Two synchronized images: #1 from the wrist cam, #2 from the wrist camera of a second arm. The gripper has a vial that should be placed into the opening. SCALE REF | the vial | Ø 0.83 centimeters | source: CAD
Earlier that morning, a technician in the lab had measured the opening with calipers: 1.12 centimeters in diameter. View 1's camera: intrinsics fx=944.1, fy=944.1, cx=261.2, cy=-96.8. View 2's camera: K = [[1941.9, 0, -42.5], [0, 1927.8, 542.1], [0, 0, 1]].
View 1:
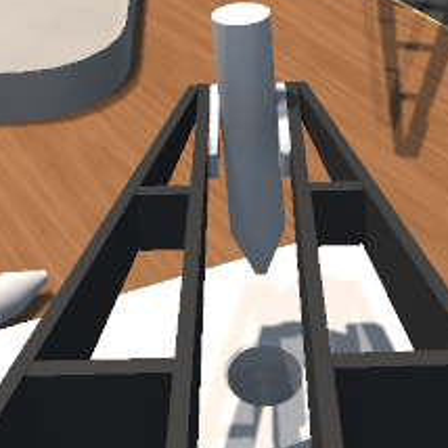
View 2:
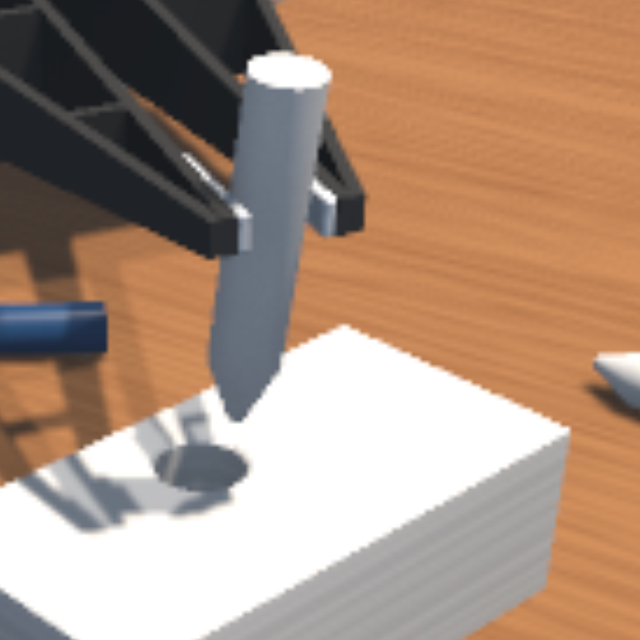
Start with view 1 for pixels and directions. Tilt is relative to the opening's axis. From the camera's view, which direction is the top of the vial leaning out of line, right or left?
Left
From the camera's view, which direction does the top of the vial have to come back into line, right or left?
Right
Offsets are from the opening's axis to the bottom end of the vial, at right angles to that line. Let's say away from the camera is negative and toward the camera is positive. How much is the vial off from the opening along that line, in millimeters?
-8 mm
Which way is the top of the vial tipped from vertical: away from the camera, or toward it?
away
